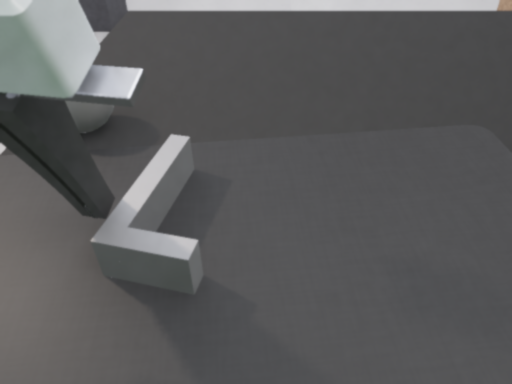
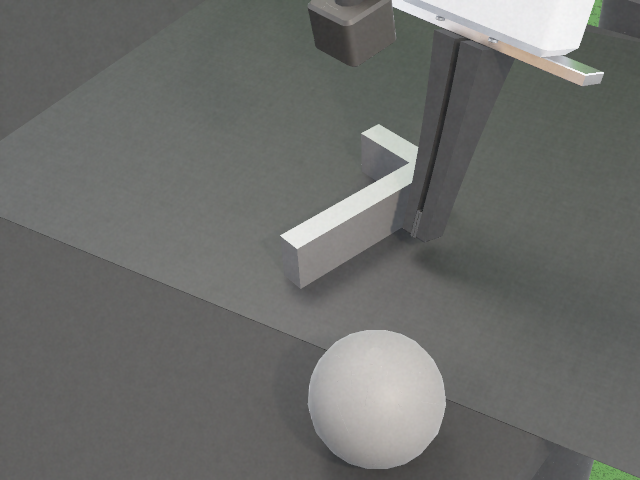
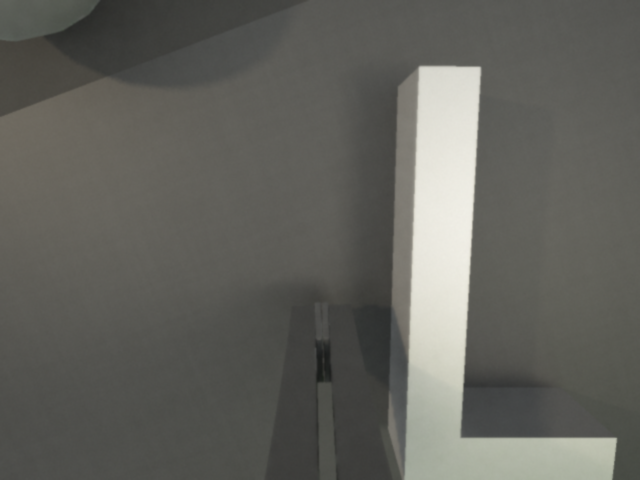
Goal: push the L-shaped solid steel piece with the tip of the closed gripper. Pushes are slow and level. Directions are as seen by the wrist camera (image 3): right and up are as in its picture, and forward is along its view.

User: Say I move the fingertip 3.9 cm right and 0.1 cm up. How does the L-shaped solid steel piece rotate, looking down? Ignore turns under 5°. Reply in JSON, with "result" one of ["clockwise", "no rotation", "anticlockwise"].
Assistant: {"result": "no rotation"}
